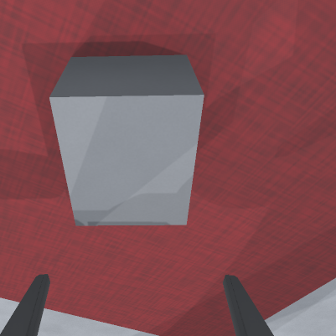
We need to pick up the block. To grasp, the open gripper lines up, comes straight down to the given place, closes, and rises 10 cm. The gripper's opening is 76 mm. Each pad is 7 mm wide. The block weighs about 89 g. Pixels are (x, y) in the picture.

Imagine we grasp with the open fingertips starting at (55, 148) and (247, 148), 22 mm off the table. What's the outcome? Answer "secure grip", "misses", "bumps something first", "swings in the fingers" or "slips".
secure grip
